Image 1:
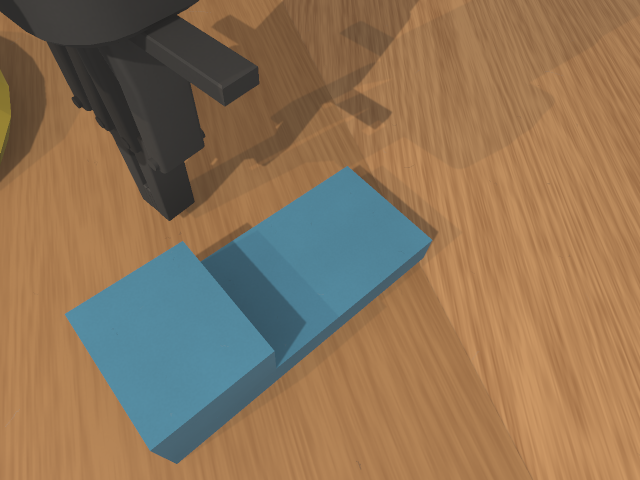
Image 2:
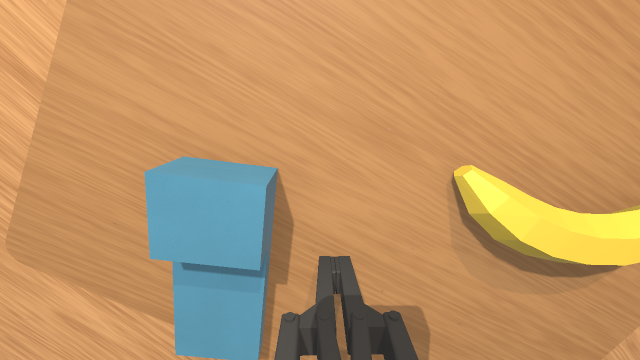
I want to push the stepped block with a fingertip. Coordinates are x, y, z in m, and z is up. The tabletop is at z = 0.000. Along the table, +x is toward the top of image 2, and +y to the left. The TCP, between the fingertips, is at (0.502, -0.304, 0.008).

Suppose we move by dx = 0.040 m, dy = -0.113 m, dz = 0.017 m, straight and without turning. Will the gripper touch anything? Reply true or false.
true

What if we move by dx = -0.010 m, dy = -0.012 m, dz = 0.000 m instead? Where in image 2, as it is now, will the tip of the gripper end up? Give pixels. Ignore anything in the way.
(352, 280)
